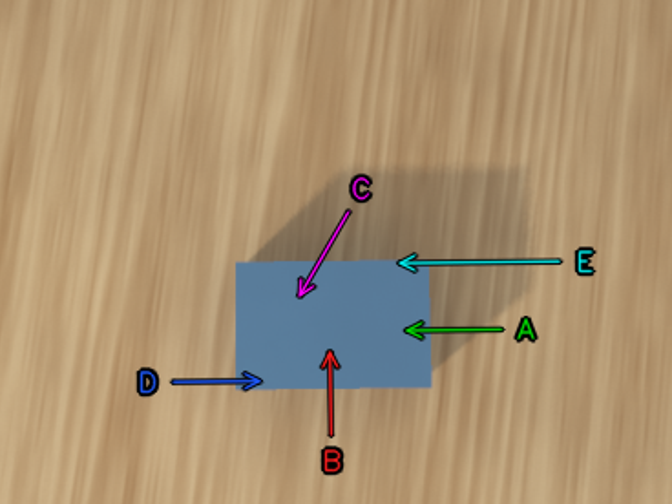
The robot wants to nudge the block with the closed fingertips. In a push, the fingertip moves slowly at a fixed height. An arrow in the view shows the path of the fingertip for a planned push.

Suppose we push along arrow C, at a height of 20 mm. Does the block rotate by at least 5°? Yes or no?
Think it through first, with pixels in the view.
The push goes from (348, 211) to (299, 295).
In the view, it goes mostly down.
The center of mass is at (330, 325).
The push's line passes left of the center of mass.
Pushing down, left of the center of mass, turns it counterclockwise.
Answer: Yes
